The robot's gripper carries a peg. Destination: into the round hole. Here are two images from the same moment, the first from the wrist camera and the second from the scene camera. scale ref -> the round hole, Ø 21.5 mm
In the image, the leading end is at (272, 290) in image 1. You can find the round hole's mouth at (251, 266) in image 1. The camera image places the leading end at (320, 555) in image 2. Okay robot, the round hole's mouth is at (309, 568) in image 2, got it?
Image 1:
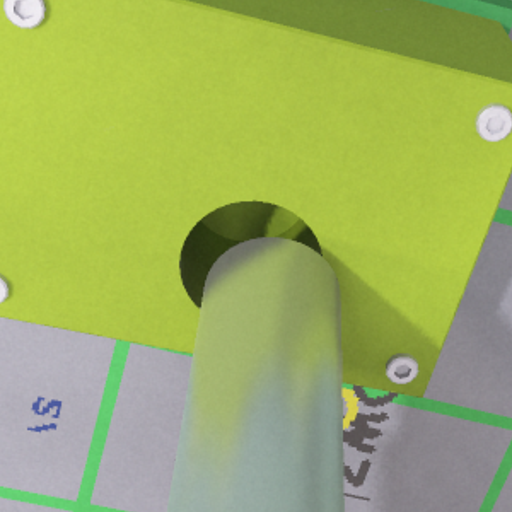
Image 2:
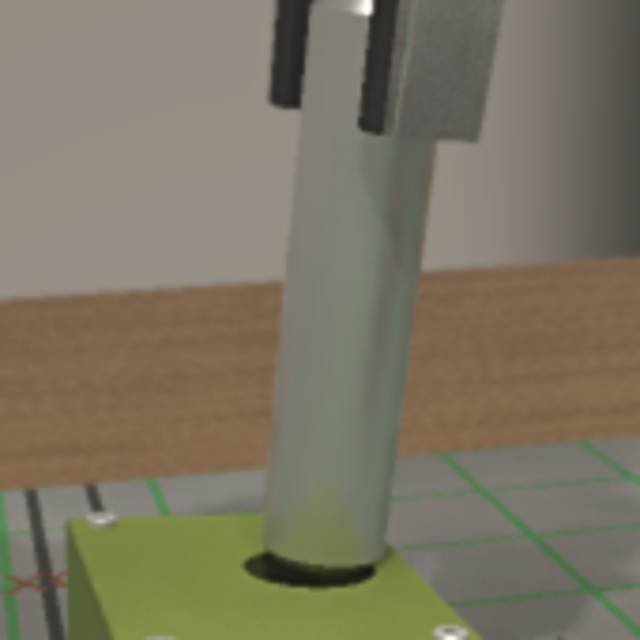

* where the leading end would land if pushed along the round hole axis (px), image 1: (272, 288)
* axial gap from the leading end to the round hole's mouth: 0.8 mm
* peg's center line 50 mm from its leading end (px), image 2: (355, 244)
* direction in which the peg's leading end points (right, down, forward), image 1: [0.01, -0.61, 0.79]
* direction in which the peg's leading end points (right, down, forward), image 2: [-0.11, 0.89, 0.44]
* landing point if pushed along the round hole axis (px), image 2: (320, 560)
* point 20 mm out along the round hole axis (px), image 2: (315, 446)
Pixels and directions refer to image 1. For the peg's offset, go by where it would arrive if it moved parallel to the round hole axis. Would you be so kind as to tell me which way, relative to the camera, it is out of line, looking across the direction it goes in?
Away from the camera
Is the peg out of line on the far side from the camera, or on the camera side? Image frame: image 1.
On the far side from the camera, 3.8 mm.
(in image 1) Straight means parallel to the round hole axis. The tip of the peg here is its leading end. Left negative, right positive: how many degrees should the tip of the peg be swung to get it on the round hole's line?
-4°
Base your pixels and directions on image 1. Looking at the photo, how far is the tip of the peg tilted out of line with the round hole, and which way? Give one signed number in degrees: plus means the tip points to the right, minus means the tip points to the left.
4°
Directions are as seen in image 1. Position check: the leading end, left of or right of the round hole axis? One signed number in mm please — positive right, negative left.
+3.0
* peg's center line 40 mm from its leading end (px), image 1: (260, 461)
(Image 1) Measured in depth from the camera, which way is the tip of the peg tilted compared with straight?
Toward the camera
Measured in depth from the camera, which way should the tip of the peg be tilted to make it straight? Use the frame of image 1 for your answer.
Away from the camera
